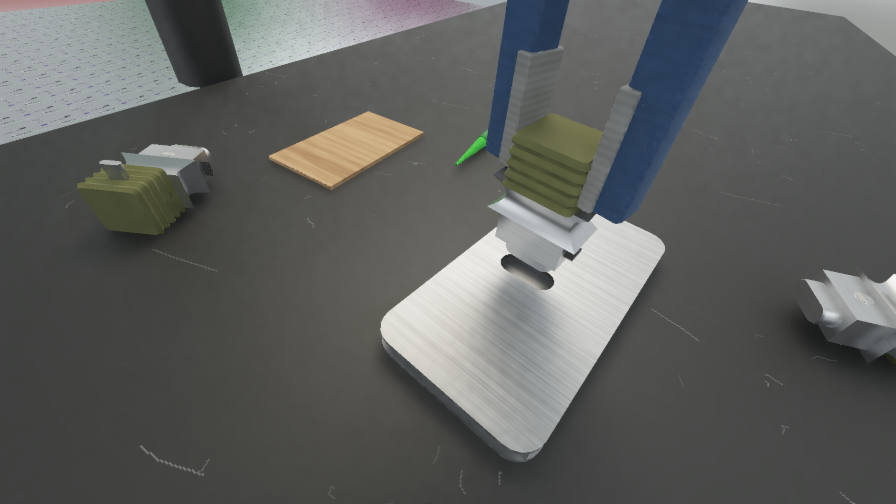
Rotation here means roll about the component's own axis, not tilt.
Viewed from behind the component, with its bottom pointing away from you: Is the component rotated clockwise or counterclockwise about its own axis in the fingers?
counterclockwise

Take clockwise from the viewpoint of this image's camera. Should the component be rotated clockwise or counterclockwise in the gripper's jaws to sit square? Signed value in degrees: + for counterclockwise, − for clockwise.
-7.1
